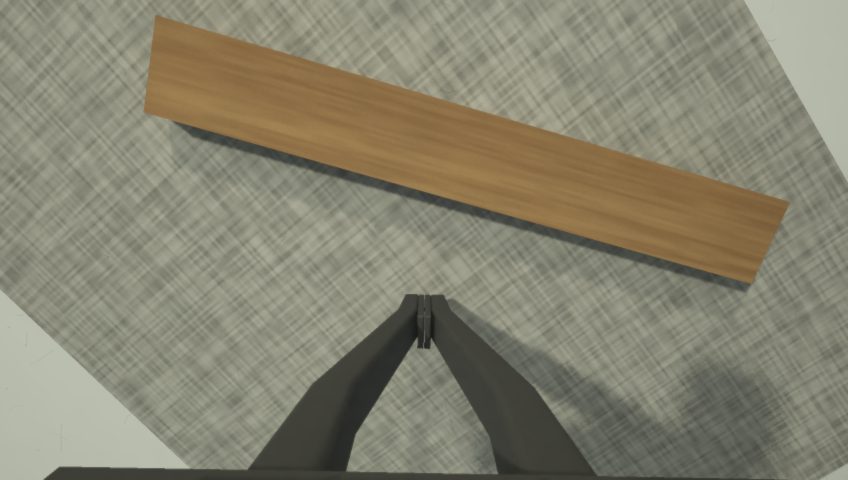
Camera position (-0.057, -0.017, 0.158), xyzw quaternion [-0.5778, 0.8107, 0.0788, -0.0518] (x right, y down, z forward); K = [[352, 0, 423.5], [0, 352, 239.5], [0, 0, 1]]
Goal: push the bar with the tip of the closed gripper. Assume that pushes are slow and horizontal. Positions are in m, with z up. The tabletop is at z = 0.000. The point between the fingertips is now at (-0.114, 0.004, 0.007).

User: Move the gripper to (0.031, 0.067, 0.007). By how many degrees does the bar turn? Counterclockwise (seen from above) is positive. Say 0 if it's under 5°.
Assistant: -12
